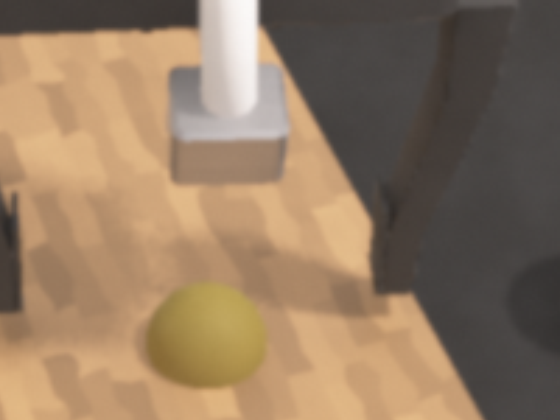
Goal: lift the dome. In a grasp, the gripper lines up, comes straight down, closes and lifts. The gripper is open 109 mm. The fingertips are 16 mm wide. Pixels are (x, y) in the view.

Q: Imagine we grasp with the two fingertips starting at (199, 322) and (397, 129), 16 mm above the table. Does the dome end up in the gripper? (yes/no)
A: no
